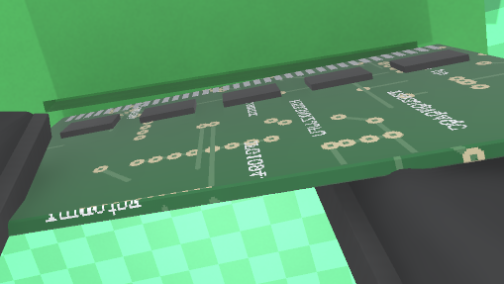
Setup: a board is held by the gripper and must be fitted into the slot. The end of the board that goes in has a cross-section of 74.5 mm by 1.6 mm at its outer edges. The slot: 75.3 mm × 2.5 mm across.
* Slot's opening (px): (222, 78)
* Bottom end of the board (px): (240, 86)
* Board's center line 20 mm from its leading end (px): (248, 117)
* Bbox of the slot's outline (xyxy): [46, 41, 414, 111]
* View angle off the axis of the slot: 19°
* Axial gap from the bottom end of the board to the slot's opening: 1.1 mm
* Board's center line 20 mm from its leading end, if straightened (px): (254, 132)
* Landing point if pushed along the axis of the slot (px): (240, 84)

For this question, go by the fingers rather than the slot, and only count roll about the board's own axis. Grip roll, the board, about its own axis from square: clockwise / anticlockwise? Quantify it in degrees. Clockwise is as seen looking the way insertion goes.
Anticlockwise, 13°

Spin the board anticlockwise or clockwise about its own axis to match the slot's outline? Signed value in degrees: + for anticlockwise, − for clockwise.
-3

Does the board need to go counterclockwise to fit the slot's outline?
No

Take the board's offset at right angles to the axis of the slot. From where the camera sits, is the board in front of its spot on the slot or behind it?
behind

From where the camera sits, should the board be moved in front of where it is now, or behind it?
in front

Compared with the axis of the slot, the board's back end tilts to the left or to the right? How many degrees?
Left, 1°

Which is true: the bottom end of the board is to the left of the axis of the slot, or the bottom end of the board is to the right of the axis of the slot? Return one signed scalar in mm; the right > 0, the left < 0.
3.2

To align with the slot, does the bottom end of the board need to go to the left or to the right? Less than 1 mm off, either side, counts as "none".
Left

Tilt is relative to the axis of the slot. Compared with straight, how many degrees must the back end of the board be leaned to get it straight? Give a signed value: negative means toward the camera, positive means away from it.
+7°
